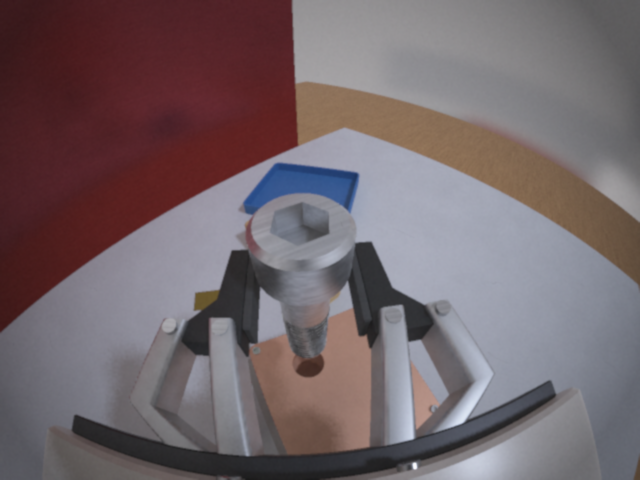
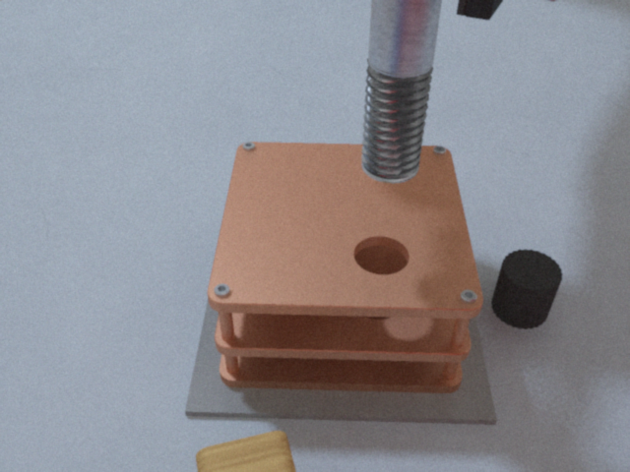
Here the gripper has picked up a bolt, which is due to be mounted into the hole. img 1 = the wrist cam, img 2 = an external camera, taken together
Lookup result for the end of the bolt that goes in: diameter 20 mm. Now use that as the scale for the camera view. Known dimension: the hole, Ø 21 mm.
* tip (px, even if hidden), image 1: (307, 342)
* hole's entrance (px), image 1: (308, 362)
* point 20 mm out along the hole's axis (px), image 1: (307, 352)
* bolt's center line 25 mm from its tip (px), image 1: (306, 321)
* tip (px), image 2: (389, 167)
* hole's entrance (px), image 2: (381, 254)
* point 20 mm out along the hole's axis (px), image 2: (385, 214)
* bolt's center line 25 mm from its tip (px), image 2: (396, 101)
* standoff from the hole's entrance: 39.8 mm
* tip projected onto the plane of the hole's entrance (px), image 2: (380, 252)
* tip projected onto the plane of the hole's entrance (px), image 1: (309, 364)
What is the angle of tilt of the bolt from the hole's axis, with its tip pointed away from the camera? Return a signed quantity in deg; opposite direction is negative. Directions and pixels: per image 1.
1
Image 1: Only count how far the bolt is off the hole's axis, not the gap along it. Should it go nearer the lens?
No
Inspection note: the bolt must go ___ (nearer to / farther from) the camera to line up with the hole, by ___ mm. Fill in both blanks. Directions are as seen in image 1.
Farther from, 1.2 mm
